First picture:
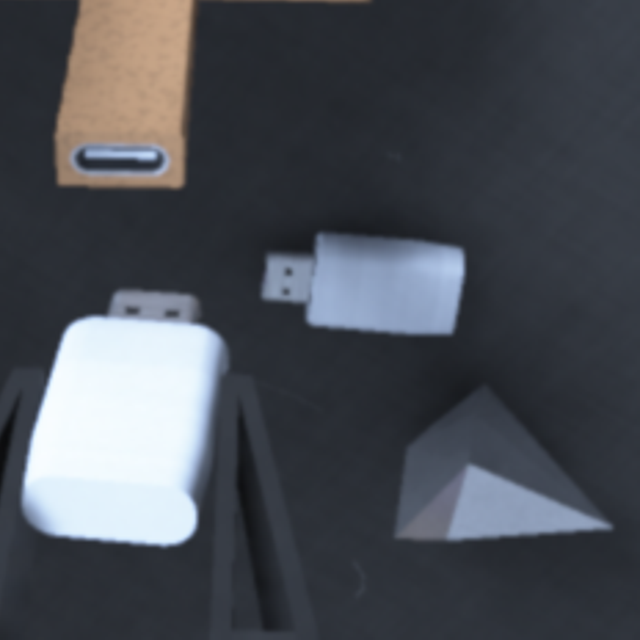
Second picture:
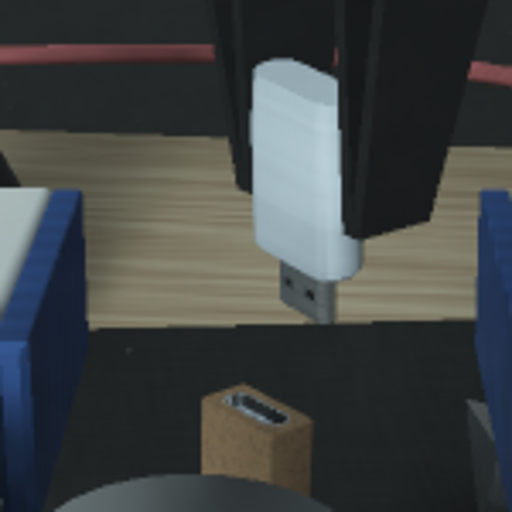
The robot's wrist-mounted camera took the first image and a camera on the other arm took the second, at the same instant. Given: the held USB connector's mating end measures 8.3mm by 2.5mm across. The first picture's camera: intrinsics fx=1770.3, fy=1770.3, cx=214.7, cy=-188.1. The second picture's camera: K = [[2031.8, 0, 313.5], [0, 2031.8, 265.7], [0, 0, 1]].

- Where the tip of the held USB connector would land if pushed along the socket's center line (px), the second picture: [306, 373]
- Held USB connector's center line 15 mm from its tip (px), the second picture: [307, 191]
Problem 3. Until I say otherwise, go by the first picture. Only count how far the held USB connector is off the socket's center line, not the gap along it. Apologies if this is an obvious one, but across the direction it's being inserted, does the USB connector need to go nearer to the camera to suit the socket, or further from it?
nearer
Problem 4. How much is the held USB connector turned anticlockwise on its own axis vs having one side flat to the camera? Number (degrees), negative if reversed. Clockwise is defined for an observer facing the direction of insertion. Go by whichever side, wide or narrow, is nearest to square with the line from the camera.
+11
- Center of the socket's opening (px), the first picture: [119, 159]
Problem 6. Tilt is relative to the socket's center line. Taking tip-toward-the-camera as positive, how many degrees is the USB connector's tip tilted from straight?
-6 degrees
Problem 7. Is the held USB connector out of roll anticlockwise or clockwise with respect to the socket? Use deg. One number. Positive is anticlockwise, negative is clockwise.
-1
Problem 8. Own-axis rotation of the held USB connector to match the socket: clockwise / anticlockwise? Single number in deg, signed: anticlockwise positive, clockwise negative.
+1
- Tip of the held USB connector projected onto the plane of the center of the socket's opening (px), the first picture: [162, 249]
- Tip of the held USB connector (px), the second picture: [308, 310]
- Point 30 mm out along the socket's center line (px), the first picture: [89, 388]
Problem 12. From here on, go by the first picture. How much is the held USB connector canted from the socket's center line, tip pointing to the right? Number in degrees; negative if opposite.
+5
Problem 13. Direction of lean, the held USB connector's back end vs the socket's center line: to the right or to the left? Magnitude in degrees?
5 deg left
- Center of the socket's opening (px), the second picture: [257, 409]
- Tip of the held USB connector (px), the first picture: [157, 302]
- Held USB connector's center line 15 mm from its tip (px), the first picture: [133, 405]
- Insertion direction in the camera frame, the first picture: [0.03, -0.43, 0.90]
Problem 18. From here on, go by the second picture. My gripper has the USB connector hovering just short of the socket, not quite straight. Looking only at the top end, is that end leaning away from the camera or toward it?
Toward the camera.
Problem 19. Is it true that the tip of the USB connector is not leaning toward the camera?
Yes
